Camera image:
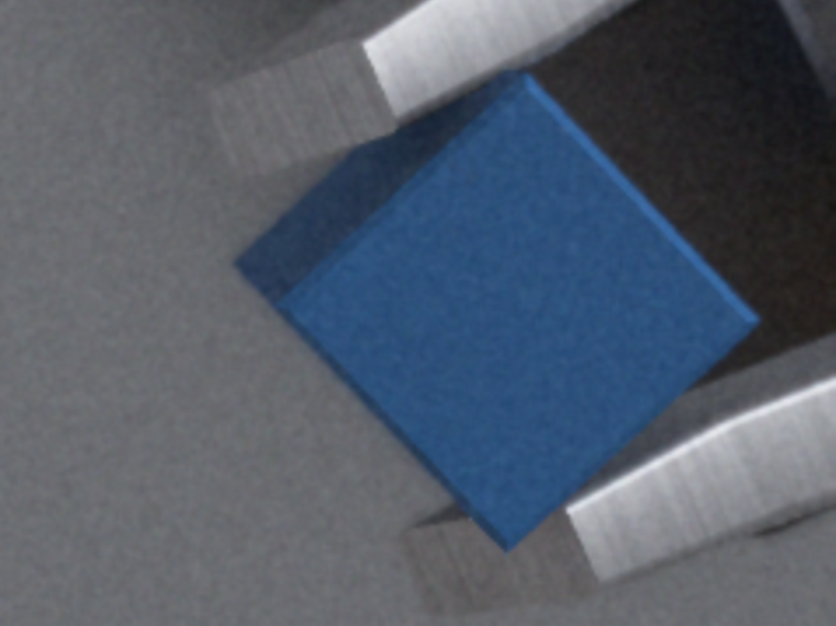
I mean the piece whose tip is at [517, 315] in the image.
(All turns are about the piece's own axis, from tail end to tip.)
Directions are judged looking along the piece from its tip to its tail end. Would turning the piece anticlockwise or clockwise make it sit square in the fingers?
Clockwise
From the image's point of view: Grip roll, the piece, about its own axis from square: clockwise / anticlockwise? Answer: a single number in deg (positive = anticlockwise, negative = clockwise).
19
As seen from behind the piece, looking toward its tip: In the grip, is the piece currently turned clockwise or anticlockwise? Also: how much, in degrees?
19 deg clockwise
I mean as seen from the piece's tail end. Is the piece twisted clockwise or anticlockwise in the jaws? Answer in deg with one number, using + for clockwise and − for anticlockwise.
19
